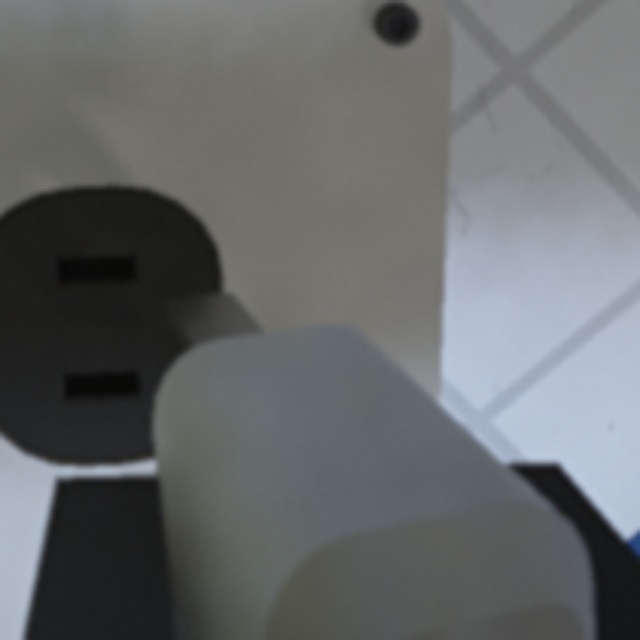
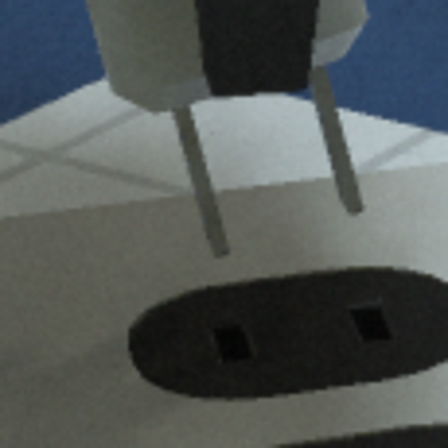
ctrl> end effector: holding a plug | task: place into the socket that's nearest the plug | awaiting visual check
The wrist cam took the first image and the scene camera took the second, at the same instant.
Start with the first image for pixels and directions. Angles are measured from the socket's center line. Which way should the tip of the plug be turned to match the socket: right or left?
Right
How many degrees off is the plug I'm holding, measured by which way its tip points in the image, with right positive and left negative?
-12°
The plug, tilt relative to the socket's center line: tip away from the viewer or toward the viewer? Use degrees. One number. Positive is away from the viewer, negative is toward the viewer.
11
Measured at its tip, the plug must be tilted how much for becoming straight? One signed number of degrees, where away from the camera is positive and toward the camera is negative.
-11°
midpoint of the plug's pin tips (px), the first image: (200, 372)
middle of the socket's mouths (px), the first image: (98, 330)
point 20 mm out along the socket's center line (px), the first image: (99, 508)
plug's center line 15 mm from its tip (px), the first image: (261, 474)
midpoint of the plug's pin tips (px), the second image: (286, 228)
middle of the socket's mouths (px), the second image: (302, 330)
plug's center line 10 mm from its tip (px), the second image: (259, 128)
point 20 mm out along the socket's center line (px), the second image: (297, 128)
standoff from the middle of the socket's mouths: 0.006 m
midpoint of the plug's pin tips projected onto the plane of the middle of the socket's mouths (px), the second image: (288, 288)
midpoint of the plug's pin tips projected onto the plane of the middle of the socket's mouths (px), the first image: (193, 328)
